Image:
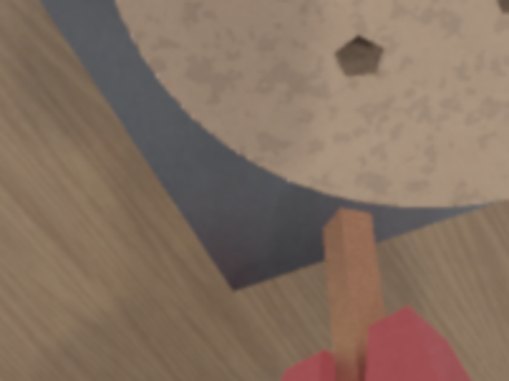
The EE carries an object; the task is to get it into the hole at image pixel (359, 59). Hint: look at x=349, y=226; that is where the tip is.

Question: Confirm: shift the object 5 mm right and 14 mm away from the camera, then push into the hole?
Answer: No. That move goes the wrong way. Roll the object 16 deg clockwise, as seen from its tail end. Move the object 5 mm right and 14 mm towards the camera. Then guide it straight in.
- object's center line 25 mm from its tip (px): x=363, y=353
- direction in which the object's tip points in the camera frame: [-0.02, -0.68, 0.73]
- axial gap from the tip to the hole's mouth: 23 mm
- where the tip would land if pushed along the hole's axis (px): x=337, y=135
